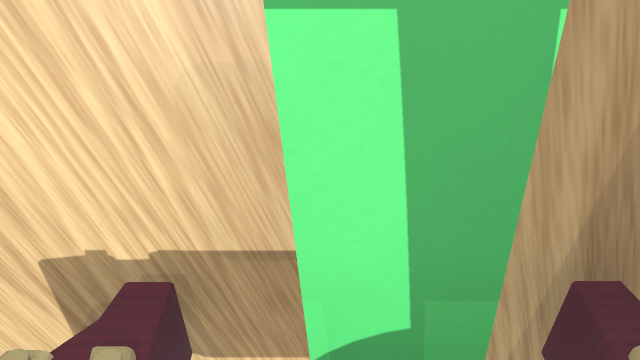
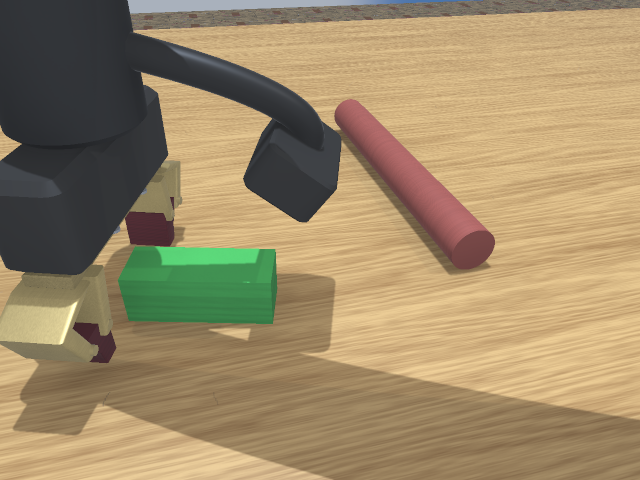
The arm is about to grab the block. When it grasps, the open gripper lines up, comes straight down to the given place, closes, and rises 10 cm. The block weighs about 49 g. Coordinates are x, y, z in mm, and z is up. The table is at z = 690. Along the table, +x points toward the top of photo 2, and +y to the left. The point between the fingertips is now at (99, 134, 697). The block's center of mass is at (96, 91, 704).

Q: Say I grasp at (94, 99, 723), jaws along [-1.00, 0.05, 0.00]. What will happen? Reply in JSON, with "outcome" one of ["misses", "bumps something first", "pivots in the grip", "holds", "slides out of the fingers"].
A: {"outcome": "misses"}
